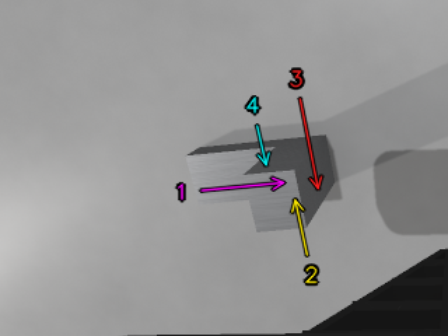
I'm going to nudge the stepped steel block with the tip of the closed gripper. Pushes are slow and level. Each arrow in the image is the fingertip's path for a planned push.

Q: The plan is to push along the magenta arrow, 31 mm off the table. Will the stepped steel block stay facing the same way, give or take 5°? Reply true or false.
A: true
